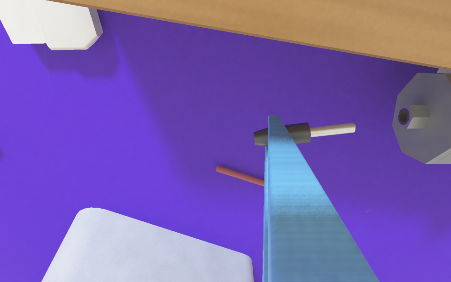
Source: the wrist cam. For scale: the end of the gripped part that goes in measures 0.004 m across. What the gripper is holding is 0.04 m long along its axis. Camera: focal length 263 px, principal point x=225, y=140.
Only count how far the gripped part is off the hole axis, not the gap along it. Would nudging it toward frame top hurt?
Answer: No
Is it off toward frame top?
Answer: No
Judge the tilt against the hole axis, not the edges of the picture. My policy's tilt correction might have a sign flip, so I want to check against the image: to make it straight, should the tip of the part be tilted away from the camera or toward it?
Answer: The tip should be tilted away from the camera.
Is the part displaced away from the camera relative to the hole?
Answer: No
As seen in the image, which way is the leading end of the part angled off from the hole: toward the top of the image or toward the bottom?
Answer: top
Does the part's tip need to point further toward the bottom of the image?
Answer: Yes
